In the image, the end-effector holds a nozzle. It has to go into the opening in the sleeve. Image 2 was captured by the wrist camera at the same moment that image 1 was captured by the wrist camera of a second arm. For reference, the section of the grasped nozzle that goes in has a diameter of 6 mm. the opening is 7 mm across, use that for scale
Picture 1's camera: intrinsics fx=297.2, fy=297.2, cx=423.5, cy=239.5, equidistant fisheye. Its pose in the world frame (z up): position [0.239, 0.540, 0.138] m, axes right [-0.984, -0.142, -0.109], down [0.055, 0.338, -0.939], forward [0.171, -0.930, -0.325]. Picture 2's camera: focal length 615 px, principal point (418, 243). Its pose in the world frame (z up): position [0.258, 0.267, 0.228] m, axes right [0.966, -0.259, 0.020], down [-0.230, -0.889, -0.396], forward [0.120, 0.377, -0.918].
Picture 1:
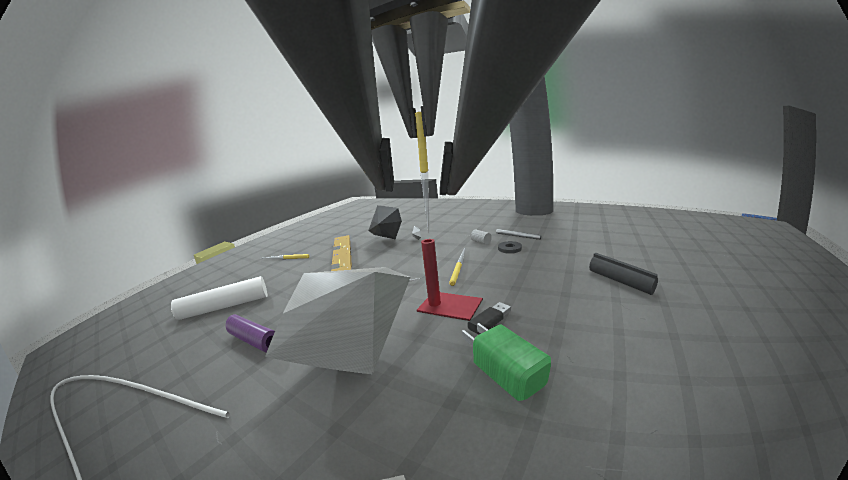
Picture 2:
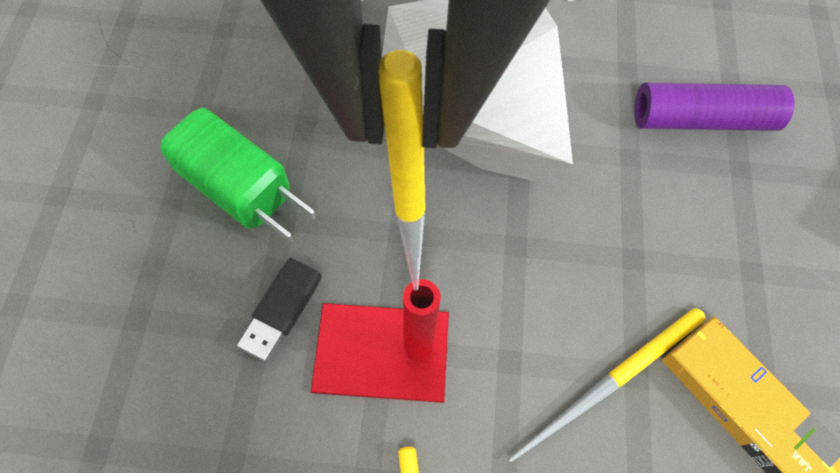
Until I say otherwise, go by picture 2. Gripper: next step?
Tilt the nozzle's top 2 degrees right, pivoting on its lower end. Move the nozzle 1.8 mm right. Then guide it straight in.
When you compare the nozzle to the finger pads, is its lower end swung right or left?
right
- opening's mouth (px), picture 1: (427, 241)
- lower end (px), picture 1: (428, 233)
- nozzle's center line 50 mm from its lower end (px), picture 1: (424, 169)
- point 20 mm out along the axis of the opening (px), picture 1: (425, 216)
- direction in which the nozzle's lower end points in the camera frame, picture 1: [0.08, 0.94, 0.35]
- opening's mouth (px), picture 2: (421, 297)
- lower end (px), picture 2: (415, 288)
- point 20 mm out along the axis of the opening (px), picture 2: (423, 272)
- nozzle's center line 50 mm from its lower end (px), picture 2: (409, 205)
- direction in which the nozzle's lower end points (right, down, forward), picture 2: [0.02, 0.40, 0.92]
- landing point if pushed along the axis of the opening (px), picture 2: (415, 295)
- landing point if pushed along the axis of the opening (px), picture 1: (429, 241)
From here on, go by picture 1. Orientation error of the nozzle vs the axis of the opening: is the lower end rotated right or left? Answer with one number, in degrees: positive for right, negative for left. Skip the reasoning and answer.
-2
